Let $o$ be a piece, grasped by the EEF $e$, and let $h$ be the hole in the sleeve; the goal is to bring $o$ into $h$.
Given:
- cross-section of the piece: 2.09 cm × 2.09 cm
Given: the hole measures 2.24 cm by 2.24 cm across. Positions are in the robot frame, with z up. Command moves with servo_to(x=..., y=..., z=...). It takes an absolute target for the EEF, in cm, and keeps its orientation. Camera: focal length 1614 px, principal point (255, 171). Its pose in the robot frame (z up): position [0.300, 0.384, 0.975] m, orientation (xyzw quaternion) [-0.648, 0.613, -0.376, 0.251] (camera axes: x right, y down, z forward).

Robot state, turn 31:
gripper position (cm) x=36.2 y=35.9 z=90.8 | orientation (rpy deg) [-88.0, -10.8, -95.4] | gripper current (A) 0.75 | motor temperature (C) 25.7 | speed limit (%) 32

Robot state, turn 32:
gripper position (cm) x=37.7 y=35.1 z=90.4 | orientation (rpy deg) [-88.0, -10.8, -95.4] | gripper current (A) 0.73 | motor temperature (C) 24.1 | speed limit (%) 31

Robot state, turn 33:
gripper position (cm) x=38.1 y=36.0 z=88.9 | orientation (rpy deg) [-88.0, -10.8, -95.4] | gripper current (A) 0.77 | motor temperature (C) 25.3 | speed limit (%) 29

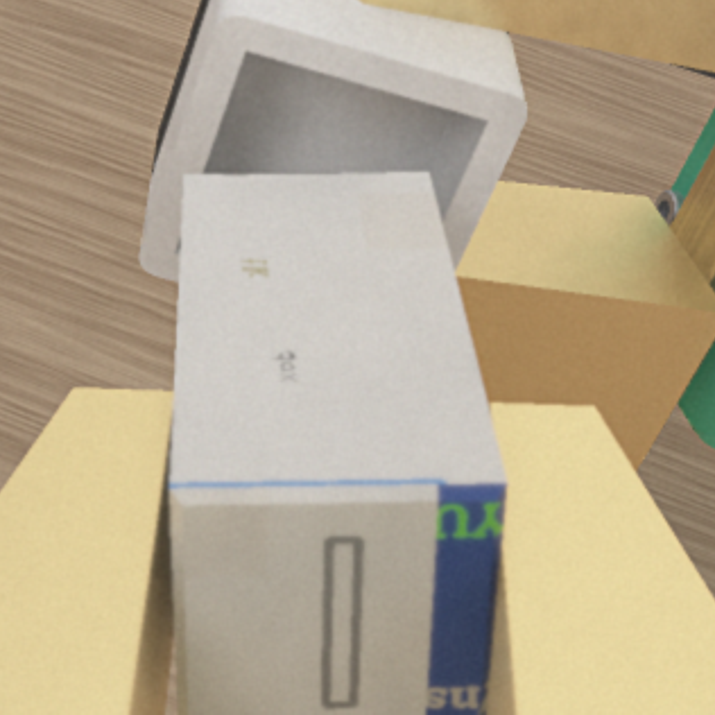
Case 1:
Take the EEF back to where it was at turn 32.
servo_to(x=37.7, y=35.1, z=90.4)
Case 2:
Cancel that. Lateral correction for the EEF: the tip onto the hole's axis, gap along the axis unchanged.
servo_to(x=38.1, y=35.9, z=89.4)
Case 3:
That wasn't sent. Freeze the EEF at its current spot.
servo_to(x=38.1, y=36.0, z=88.9)
